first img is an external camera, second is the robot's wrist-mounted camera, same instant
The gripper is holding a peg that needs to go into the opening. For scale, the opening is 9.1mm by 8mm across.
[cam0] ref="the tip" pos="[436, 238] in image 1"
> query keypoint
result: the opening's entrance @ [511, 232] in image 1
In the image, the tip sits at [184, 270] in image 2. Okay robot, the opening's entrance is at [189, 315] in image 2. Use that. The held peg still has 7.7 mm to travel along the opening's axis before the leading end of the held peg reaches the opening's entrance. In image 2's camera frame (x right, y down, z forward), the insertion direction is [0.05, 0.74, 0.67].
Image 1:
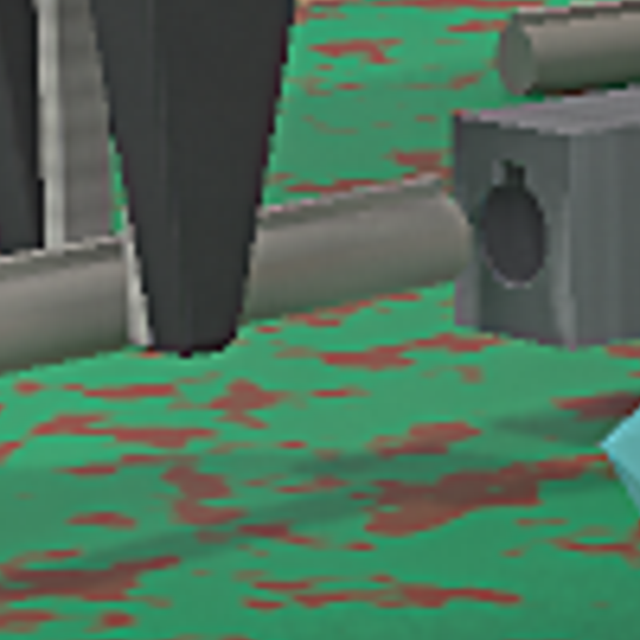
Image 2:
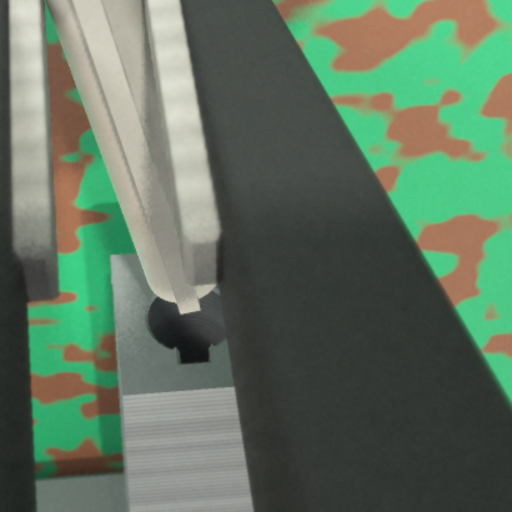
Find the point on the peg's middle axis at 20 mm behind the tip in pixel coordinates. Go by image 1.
[258, 274]

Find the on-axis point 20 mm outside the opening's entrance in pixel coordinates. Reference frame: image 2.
[189, 173]

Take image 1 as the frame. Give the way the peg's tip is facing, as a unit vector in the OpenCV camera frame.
[0.69, -0.20, 0.69]

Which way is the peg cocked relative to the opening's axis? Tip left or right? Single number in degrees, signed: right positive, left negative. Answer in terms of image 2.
11

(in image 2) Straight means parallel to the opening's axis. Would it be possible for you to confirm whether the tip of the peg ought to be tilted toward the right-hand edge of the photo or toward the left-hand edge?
It ought to be tilted toward the left-hand edge.

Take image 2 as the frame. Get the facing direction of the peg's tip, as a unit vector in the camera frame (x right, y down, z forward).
[0.24, 0.70, 0.67]

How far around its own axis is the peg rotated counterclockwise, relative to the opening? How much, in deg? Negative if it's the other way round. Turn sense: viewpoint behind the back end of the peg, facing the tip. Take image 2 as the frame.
0

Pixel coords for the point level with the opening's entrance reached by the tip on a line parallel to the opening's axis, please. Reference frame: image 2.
[184, 321]

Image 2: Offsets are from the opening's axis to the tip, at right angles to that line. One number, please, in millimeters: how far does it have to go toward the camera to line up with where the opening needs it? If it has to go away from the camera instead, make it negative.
-0.6 mm

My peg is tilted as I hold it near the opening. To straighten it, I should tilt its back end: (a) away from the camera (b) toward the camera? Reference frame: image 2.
a

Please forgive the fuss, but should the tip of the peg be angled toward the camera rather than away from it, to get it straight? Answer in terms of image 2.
Yes

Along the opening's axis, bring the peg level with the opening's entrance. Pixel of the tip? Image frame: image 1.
[515, 225]

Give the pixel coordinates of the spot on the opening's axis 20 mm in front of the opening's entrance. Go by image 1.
[301, 266]

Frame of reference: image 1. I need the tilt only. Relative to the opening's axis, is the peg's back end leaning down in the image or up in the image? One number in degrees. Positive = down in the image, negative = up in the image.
1
